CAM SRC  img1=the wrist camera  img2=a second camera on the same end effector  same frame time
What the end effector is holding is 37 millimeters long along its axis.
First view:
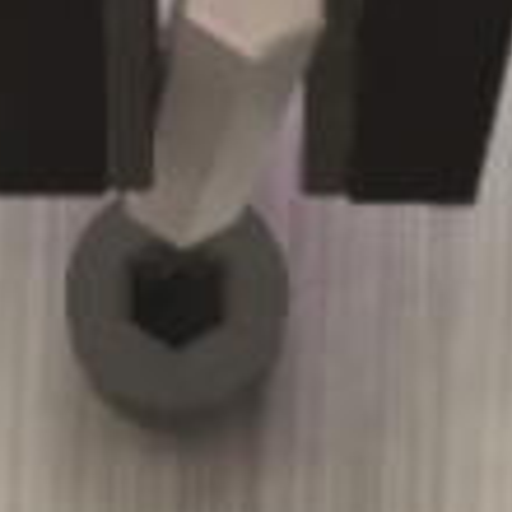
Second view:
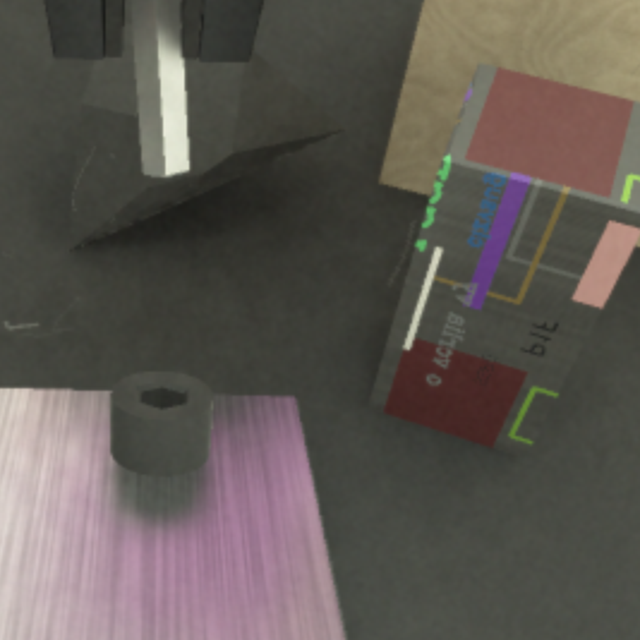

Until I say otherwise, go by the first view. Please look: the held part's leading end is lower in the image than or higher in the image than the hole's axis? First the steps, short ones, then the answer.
Tip at (183, 186), hole at (176, 293)
Gap along the axis ≈ 34.2 mm
Pushed straight in, it lands at (186, 317)
Its miss has a component of 23.8 px down in the image
Scale that way ≈ 14.75 px/mm
Offset = 23.8 / 14.75 = 1.6 mm
Answer: Lower
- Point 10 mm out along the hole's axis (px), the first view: (175, 258)
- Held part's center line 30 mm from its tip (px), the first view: (241, 23)
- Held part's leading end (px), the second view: (166, 170)
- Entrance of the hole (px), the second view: (162, 394)
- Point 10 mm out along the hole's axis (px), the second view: (164, 334)
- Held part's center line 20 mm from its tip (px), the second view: (156, 19)
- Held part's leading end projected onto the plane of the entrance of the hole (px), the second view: (157, 389)
